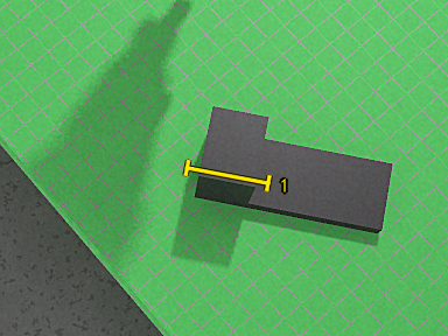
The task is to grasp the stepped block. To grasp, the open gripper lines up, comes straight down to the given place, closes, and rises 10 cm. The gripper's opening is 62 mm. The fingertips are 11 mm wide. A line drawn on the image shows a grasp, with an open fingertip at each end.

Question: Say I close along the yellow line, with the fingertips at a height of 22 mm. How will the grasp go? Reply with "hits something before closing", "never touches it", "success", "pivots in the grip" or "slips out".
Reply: success
